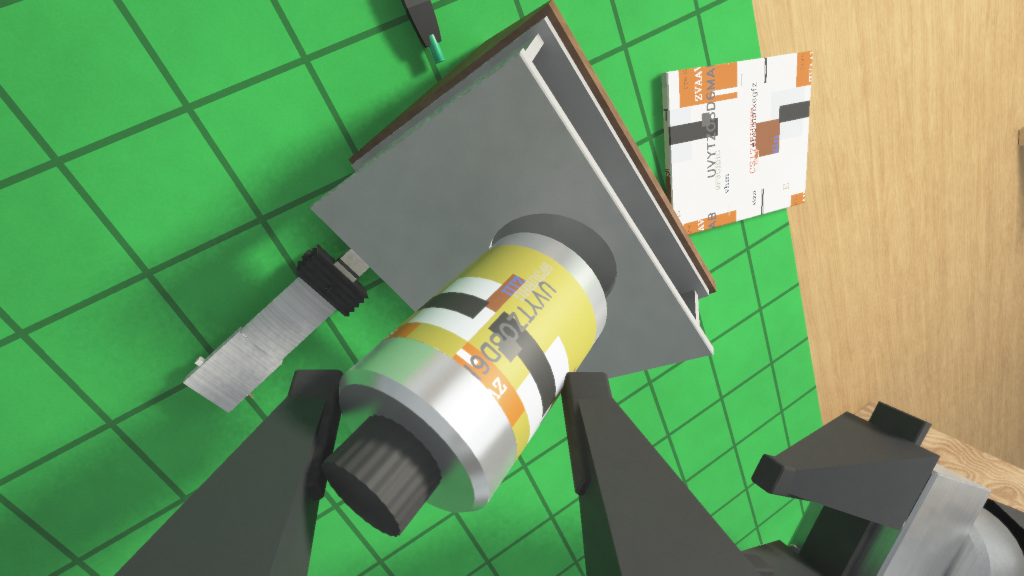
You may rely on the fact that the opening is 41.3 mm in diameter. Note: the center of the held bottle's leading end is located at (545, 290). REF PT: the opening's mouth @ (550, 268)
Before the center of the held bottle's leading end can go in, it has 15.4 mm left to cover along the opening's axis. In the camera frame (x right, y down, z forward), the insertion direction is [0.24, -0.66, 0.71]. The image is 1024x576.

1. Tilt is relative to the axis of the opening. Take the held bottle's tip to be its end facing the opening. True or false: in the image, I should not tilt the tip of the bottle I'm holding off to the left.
False
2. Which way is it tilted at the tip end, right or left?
right
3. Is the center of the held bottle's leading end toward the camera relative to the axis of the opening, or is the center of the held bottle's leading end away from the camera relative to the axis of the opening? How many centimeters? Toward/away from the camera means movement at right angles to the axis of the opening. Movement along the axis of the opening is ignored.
Toward, 0.48 cm
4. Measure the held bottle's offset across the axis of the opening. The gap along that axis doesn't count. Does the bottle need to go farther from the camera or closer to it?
Farther from the camera, by 4.8 mm.
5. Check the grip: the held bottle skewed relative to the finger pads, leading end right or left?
Right
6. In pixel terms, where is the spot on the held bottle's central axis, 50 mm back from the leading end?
(436, 413)
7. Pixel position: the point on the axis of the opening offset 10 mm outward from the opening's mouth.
(544, 289)
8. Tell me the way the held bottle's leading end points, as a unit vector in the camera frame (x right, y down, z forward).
[0.52, -0.53, 0.67]
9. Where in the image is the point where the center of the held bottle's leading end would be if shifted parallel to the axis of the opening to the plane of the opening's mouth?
(554, 257)
